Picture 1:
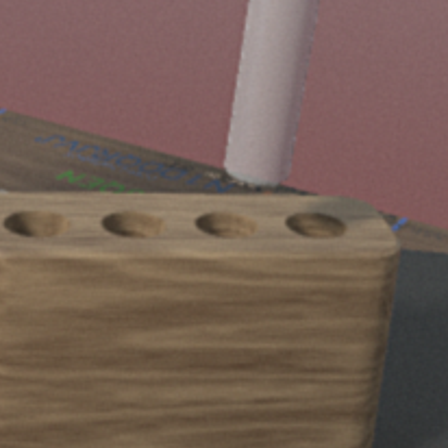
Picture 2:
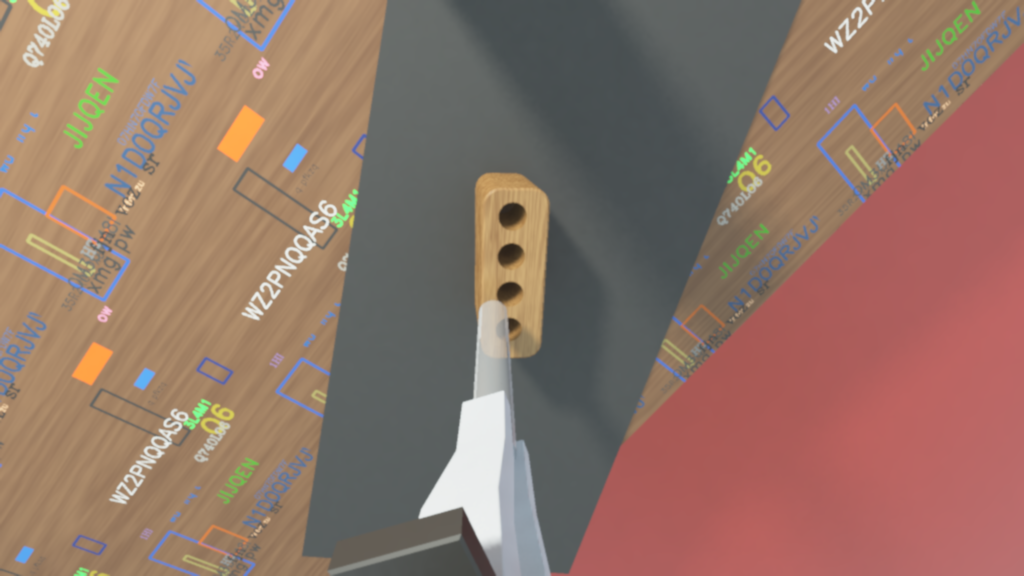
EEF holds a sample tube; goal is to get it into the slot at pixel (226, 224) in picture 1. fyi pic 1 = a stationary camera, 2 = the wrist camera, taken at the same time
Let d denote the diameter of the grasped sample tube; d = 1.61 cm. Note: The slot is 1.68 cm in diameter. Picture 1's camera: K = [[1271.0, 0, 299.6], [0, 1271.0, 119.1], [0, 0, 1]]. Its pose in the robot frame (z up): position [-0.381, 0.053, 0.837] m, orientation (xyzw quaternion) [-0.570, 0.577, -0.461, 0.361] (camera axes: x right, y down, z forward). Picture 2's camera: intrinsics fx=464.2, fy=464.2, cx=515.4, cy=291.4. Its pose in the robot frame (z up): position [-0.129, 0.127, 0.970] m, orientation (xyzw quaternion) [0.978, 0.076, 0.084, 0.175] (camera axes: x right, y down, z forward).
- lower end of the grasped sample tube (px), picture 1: (256, 172)
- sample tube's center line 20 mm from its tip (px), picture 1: (268, 98)
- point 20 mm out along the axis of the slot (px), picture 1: (233, 152)
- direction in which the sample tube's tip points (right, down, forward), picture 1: [-0.16, 0.91, 0.39]
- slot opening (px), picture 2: (510, 294)
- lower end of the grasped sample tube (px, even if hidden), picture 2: (493, 312)
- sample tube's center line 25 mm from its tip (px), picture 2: (493, 332)
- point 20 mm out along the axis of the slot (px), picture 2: (514, 306)
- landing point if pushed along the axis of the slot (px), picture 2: (490, 299)
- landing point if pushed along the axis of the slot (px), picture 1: (249, 244)

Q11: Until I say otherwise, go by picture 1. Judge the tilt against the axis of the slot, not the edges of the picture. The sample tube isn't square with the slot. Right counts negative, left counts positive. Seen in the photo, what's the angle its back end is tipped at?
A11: -3°

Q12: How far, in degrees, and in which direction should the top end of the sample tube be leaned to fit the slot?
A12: 3° to the left

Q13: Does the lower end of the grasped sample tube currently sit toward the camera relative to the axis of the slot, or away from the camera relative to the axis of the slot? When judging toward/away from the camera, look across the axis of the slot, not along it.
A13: toward

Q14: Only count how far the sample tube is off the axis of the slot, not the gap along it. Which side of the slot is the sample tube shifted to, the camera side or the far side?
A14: The camera side, 11.1 mm.

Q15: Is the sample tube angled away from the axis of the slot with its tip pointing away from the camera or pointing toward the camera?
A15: away
